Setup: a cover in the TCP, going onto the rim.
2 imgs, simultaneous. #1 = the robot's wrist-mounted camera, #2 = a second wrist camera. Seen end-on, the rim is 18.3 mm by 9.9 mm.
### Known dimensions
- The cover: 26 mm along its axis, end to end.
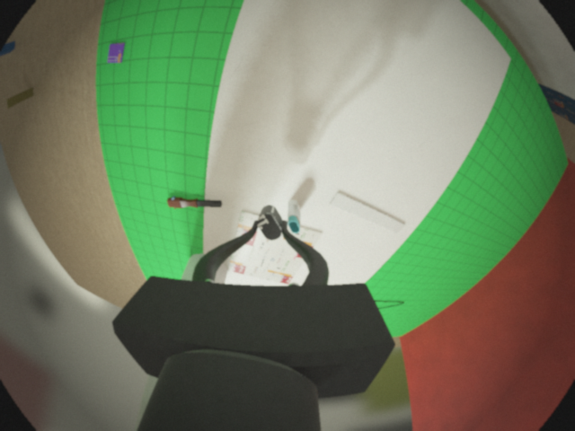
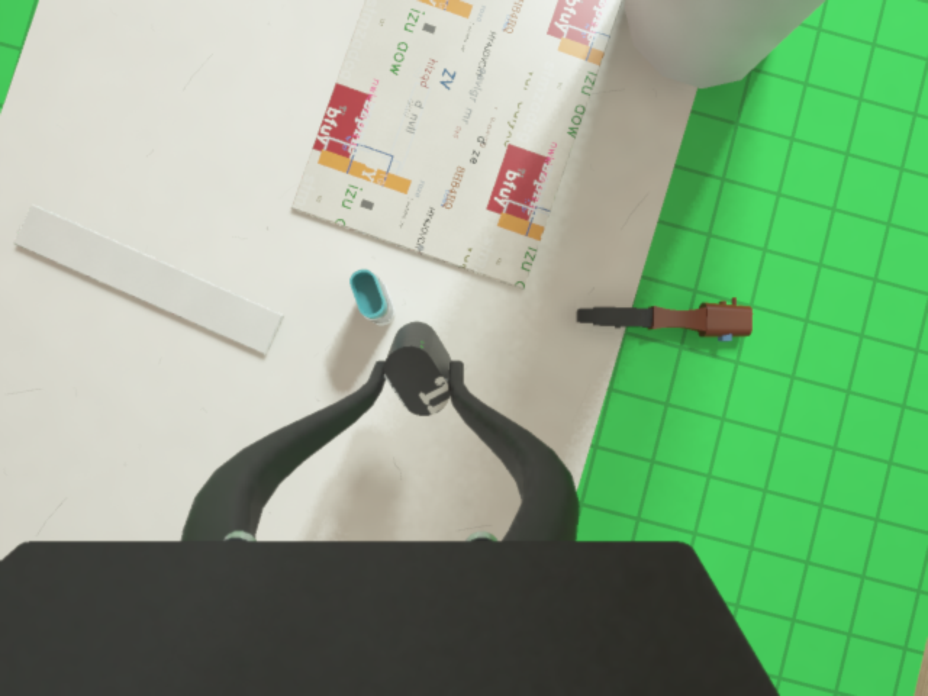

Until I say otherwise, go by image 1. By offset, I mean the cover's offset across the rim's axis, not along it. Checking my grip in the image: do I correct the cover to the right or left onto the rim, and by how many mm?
Right, 22.5 mm
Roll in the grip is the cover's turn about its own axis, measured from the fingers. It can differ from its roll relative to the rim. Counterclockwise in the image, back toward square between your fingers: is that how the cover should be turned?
No
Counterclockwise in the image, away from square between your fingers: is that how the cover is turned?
Yes
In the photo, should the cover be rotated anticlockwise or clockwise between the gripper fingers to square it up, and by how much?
It should be rotated 29° clockwise between the fingers.
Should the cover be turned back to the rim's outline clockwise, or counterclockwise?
clockwise
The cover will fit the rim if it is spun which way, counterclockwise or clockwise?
clockwise
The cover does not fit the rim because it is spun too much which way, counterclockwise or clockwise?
counterclockwise
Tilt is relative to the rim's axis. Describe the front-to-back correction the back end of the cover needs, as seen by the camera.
Leaning away from the camera
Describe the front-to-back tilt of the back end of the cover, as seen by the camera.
Leaning toward the camera
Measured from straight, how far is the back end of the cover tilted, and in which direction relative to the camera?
21°, toward the camera
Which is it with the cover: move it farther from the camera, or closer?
Move it farther from the camera, 20.9 mm.
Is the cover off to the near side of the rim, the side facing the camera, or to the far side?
near
